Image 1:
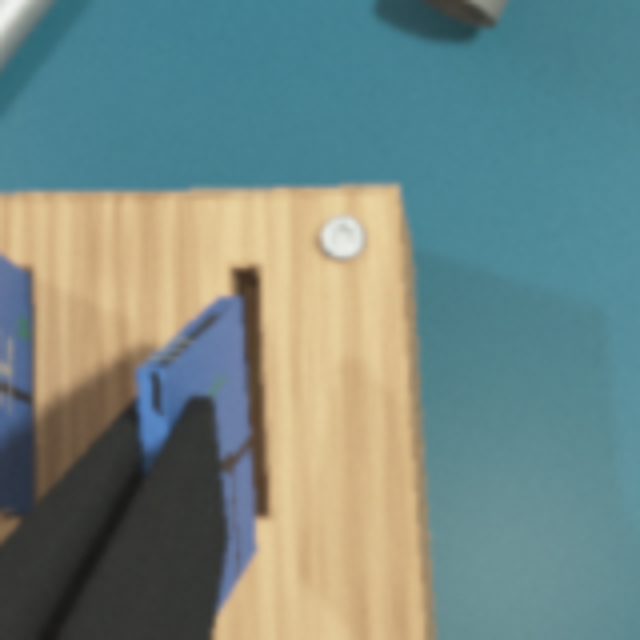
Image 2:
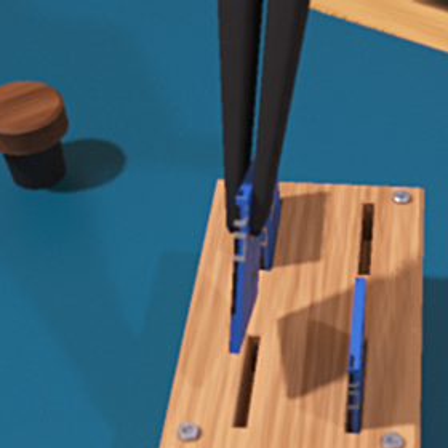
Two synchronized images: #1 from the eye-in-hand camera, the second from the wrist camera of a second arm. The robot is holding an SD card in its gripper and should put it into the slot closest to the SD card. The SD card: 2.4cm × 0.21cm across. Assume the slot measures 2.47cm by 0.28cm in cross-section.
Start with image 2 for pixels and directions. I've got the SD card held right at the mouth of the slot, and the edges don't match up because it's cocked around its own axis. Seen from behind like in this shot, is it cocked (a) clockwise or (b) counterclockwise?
a
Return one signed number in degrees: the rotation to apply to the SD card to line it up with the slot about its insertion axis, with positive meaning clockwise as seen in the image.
-2
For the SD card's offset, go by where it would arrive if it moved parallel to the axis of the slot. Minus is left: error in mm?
0.6 mm
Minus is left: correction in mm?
-0.6 mm
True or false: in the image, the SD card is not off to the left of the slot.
True
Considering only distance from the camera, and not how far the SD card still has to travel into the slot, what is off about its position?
It is too far from the camera
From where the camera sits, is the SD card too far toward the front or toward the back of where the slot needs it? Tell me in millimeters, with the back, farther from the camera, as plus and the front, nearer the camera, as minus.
+4.3 mm
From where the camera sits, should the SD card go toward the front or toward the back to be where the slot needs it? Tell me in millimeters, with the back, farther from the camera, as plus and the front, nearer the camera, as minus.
-4.3 mm
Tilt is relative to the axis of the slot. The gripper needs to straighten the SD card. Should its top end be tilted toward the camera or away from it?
toward
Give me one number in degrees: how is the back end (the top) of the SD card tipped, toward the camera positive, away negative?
-17°
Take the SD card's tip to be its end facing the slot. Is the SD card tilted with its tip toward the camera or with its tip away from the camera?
It's tilted 17° with its tip toward the camera.
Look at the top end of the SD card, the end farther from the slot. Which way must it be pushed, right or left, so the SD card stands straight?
Left
